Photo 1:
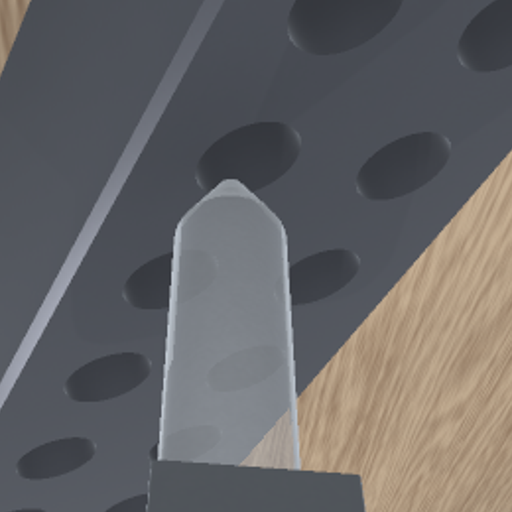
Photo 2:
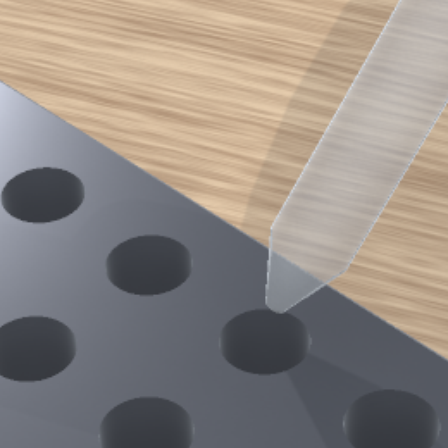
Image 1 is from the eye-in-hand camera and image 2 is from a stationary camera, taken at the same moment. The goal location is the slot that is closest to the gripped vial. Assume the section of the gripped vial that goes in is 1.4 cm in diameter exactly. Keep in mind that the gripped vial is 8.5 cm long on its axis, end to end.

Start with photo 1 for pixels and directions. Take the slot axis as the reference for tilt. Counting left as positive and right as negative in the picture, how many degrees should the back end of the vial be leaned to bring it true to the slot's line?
-11.8°
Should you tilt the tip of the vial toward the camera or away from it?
toward
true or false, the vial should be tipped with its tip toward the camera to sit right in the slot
true
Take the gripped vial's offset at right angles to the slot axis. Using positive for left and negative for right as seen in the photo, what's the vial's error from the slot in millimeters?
+3.8 mm
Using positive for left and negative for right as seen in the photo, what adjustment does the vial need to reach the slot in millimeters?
-3.8 mm
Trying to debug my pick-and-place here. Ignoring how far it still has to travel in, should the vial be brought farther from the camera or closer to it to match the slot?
Farther
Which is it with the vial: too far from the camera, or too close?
Too close to the camera, 1.6 mm.
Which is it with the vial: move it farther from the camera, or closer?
Move it farther from the camera, 1.6 mm.
